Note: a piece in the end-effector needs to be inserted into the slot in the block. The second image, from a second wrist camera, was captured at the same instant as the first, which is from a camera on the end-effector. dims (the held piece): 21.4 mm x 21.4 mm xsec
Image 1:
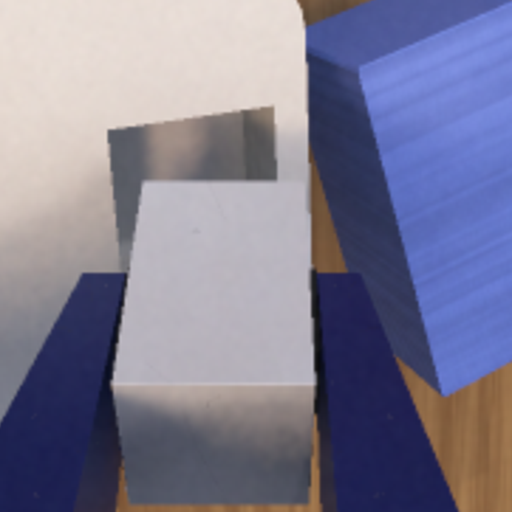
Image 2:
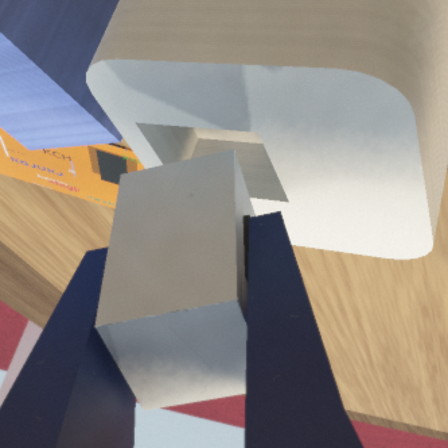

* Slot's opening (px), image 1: (198, 199)
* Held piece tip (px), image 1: (225, 241)
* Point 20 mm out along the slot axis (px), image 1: (248, 246)
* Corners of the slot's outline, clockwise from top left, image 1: (106, 130), (274, 105), (280, 261), (123, 293)
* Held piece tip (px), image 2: (193, 205)
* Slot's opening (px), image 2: (214, 163)
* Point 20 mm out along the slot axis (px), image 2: (183, 255)
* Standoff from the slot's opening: 10.9 mm
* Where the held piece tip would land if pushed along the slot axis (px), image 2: (210, 156)
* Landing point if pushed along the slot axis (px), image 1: (200, 216)

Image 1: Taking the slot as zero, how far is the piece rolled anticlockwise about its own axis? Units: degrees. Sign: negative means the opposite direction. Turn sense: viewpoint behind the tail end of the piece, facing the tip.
1

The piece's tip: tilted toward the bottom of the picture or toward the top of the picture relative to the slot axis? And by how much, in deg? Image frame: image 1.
Up, 19°

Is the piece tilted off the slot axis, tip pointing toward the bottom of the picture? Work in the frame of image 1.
No

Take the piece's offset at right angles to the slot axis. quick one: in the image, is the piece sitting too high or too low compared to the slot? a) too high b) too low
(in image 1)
b

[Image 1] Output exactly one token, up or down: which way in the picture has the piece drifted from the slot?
down

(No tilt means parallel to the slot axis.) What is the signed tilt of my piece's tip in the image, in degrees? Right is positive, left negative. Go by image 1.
21°

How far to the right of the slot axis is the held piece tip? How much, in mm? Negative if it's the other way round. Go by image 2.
-1.3

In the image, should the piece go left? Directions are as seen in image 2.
No
